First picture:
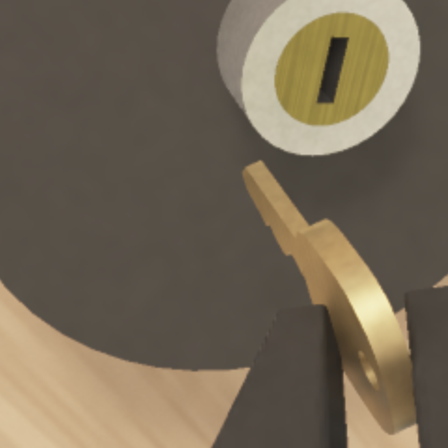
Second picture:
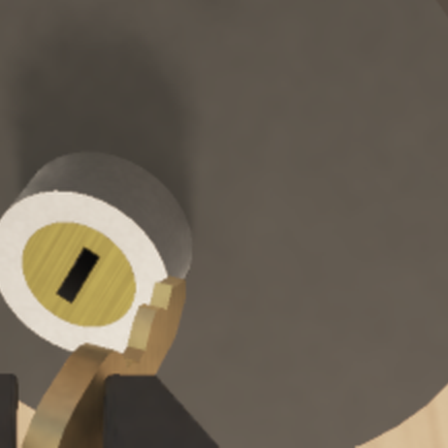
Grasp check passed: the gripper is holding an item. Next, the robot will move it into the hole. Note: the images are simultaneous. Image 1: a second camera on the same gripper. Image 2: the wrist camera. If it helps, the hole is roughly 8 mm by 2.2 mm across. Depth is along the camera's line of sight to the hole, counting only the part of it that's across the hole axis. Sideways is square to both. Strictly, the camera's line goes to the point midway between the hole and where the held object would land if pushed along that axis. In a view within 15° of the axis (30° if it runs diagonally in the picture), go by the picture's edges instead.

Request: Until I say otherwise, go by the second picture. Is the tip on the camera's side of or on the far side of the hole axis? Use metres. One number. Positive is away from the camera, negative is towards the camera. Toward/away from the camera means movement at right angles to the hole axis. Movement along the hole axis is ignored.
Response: -0.0101

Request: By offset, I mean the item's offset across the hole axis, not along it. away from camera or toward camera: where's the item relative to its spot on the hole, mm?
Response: toward camera, 10.1 mm

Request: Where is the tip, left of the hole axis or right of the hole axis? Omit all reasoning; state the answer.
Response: Right

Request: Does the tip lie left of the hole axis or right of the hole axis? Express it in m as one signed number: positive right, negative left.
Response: 0.0097

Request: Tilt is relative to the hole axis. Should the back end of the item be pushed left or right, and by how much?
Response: Right, 2°

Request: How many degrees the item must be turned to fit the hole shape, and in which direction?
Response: 26° clockwise

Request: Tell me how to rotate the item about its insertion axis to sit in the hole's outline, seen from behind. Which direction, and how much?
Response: Clockwise, 26 degrees

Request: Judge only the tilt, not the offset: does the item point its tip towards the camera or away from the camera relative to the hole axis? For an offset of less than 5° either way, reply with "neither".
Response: neither

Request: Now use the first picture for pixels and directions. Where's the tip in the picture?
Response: (252, 177)

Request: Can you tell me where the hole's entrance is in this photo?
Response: (332, 70)

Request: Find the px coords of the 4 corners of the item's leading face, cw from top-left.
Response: (241, 172), (257, 166), (262, 182), (247, 189)

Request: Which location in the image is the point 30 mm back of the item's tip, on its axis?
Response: (367, 342)

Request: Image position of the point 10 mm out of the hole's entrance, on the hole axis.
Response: (367, 112)

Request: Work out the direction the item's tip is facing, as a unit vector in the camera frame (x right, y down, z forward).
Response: [-0.34, -0.59, 0.74]

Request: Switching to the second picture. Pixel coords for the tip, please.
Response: (177, 287)

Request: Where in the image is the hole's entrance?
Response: (78, 275)

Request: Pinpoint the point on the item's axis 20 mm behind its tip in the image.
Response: (105, 411)

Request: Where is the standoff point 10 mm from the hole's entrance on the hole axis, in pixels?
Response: (43, 329)

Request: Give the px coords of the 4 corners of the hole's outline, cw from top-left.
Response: (84, 245), (100, 256), (72, 304), (55, 293)

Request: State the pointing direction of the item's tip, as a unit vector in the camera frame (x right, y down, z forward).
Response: [0.36, -0.33, 0.87]

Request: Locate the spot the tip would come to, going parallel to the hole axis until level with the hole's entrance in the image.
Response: (191, 258)

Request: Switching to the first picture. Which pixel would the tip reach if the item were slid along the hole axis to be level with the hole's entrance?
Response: (237, 154)
